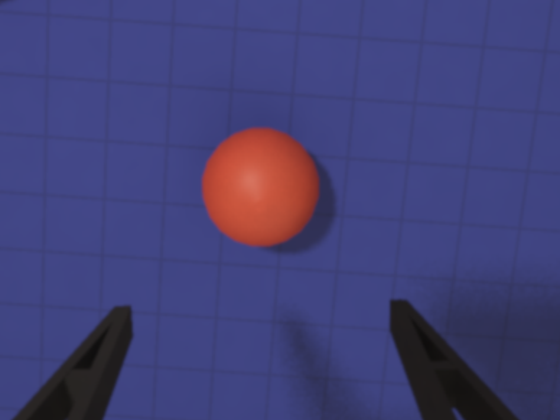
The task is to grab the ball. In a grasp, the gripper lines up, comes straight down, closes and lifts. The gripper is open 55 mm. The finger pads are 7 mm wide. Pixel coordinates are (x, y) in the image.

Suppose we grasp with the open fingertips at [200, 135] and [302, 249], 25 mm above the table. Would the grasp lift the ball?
Yes
